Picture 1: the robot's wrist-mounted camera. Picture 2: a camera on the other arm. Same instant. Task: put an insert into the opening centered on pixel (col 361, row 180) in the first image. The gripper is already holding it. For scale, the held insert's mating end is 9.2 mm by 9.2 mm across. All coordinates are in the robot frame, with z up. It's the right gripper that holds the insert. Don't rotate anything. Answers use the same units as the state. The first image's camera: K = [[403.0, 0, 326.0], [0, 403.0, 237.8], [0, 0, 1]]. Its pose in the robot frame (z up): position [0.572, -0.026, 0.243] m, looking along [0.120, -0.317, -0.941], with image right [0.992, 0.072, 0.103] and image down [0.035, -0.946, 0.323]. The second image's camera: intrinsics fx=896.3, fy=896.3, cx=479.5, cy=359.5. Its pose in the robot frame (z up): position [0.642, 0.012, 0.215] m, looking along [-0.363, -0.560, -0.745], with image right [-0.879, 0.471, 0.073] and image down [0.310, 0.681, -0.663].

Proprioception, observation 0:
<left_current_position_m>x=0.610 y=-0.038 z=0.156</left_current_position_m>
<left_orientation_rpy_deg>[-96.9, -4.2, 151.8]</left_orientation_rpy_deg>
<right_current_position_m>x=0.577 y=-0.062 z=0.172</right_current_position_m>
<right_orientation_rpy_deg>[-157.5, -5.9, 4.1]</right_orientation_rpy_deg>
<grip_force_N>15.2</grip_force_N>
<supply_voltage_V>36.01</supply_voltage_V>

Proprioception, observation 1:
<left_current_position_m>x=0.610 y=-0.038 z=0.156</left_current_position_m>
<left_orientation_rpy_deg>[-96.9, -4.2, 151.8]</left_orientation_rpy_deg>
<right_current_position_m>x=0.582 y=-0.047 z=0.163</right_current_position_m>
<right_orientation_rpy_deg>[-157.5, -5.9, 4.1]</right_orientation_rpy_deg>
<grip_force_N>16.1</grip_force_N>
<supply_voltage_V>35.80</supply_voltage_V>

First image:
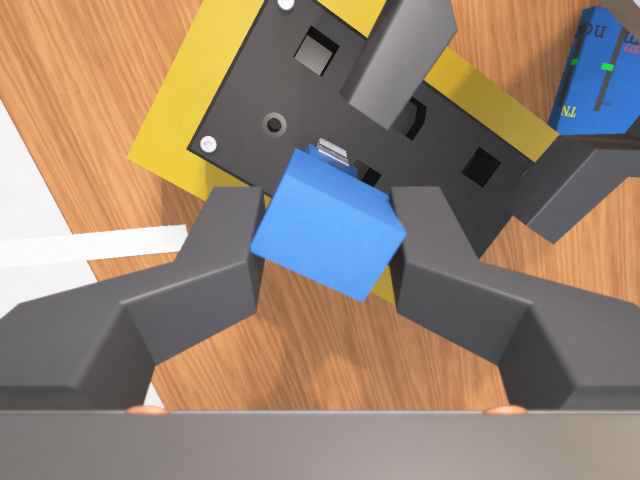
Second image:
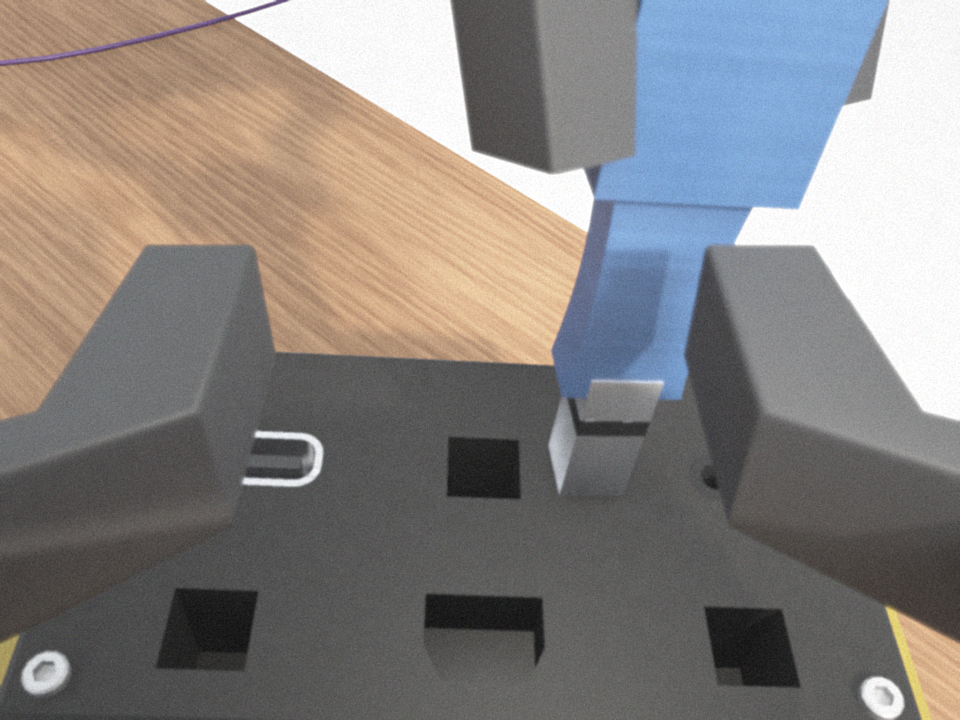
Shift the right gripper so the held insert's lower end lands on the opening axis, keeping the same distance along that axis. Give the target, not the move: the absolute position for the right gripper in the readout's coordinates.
x=0.594 y=-0.054 z=0.163

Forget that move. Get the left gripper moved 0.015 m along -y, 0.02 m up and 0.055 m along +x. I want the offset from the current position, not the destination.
x=0.055 y=-0.015 z=0.020

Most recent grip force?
16.1 N

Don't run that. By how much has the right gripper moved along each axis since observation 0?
x=0.005 y=0.015 z=-0.009
